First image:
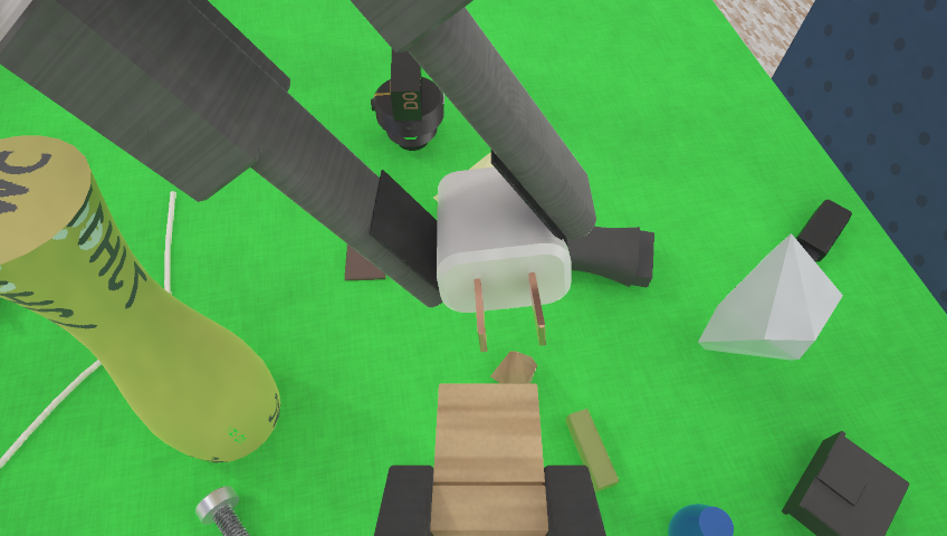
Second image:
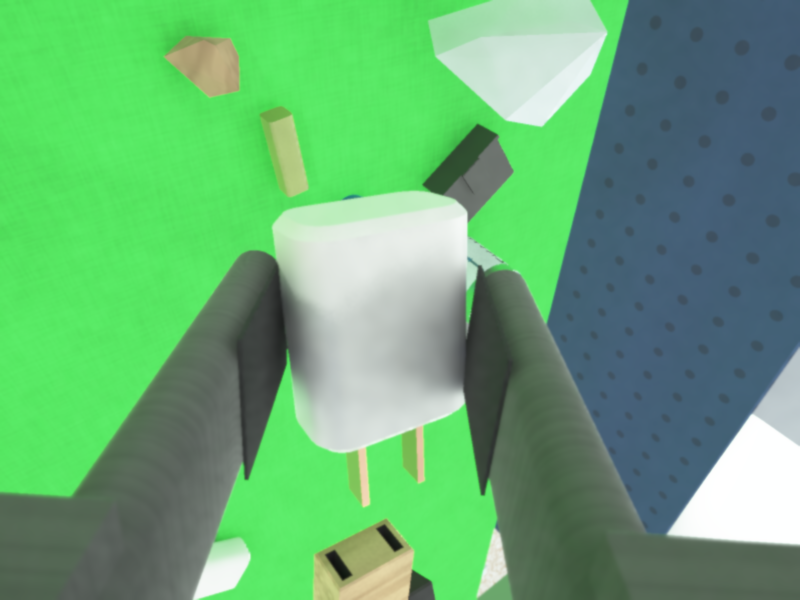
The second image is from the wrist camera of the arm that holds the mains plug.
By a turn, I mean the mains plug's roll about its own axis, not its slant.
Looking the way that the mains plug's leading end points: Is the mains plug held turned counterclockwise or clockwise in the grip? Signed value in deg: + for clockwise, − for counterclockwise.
-29.9

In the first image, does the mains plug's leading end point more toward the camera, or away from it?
Toward

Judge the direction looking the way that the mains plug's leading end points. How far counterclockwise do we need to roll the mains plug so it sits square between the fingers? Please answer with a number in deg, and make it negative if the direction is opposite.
-29.9
